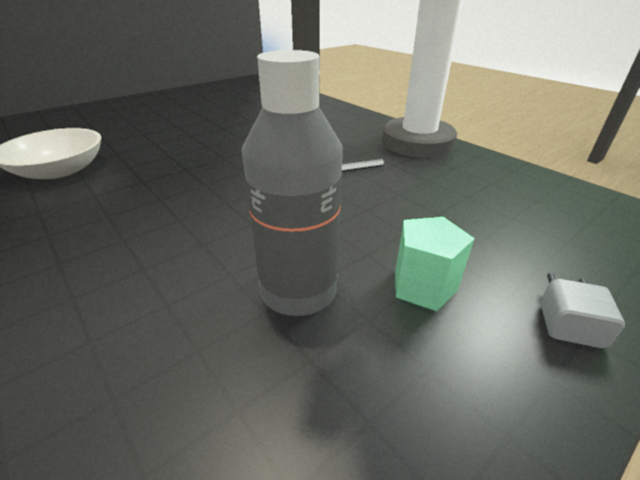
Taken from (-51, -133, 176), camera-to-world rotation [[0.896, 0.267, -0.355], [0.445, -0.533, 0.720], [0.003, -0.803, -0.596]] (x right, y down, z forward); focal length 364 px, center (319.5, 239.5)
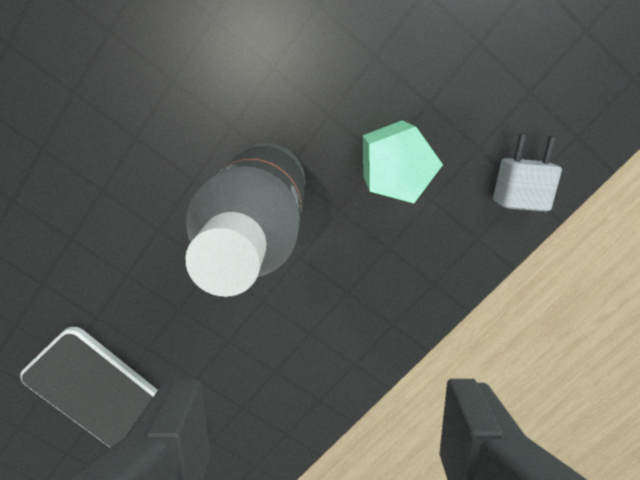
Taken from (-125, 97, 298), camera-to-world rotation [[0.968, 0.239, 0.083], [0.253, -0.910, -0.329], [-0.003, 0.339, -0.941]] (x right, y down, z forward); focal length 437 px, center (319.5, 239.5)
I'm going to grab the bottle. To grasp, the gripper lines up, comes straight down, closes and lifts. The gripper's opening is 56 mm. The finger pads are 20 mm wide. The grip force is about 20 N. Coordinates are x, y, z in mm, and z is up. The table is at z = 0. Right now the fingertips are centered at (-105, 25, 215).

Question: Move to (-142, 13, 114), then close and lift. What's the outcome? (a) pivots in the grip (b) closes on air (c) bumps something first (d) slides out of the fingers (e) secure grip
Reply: e

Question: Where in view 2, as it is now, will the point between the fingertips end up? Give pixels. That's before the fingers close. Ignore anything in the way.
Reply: (239, 262)
